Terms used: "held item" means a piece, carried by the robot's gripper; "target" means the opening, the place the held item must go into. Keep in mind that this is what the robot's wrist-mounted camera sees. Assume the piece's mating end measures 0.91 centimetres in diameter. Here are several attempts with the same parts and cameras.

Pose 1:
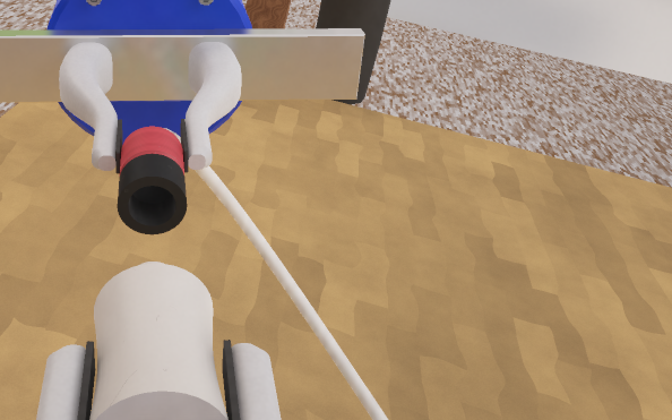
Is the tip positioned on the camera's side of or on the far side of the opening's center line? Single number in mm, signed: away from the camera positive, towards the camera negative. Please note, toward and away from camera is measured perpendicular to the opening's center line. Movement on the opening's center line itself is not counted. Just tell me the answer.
-2.1
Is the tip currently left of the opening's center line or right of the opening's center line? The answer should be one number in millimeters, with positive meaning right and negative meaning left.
0.0
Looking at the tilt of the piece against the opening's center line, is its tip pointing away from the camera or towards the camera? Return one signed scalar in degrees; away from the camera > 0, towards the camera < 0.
2.5
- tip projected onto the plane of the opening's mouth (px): [152, 198]

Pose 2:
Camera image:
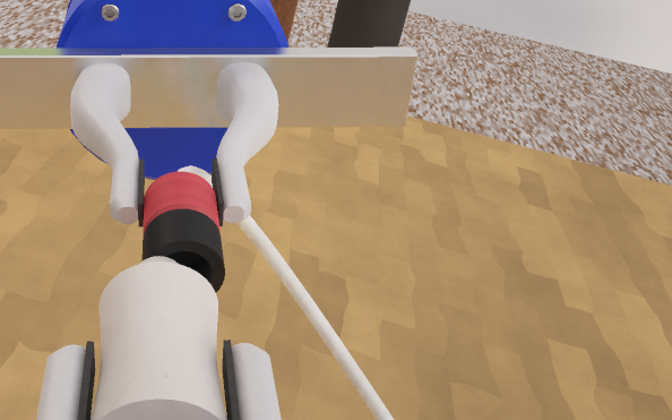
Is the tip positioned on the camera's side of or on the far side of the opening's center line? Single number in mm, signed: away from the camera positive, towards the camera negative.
-0.1
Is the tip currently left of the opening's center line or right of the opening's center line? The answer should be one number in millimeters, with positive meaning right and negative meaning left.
-4.5
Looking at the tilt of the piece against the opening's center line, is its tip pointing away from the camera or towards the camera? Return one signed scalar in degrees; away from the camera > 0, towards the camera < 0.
0.0
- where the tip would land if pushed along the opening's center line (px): [158, 274]

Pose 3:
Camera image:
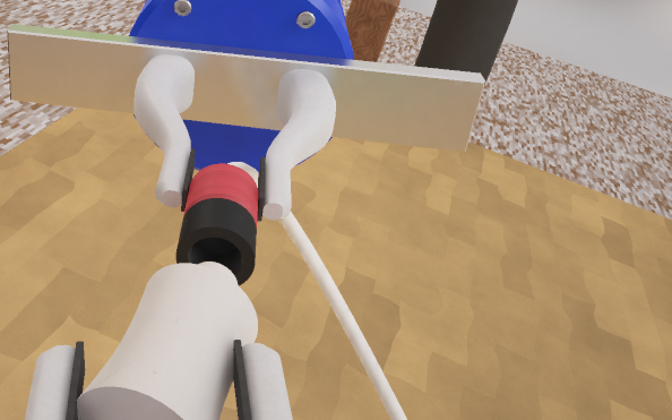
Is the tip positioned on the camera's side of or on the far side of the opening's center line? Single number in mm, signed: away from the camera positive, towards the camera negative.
-1.3
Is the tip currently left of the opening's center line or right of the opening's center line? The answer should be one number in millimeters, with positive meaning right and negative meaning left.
0.4
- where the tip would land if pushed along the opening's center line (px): [218, 254]

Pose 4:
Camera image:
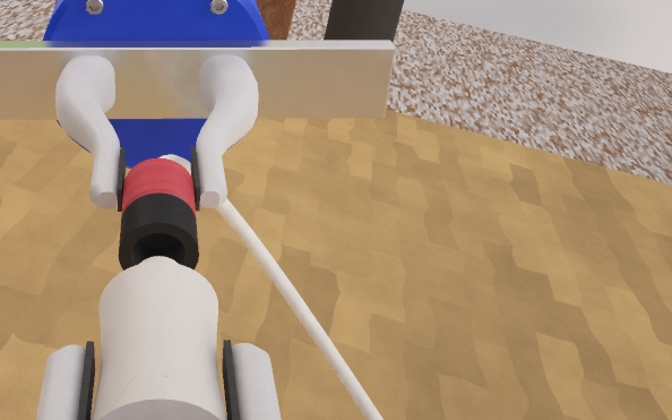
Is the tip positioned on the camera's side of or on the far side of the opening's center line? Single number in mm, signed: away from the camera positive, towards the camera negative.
0.0
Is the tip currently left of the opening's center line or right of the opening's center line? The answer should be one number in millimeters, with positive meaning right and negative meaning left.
0.0
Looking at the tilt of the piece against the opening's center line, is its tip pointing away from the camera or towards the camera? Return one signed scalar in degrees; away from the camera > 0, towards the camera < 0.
0.0
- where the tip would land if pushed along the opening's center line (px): [158, 255]
